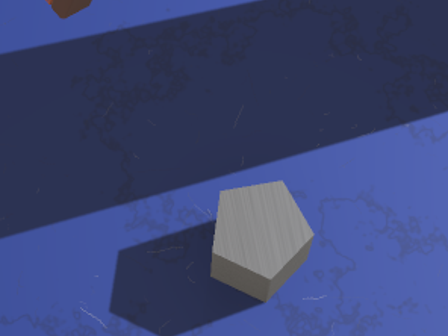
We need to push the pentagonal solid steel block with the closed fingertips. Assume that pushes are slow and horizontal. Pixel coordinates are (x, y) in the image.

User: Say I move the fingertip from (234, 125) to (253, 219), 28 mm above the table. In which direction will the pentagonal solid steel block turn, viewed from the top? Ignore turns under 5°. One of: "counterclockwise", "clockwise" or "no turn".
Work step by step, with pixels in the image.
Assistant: In the image, it goes mostly down.
The center of mass is at (257, 240). Projected to the push's height, it's at (258, 235).
The push's line passes through the center of mass.
Pushing down, through the center of mass, slides it with almost no turn.
Answer: no turn
